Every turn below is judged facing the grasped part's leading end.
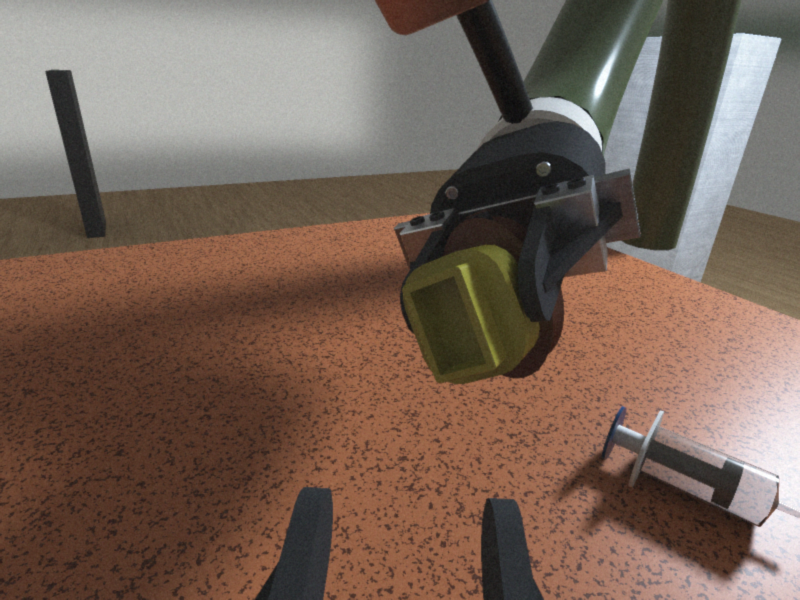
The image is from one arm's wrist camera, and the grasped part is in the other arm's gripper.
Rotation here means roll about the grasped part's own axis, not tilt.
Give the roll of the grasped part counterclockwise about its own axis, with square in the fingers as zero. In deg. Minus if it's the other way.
+10
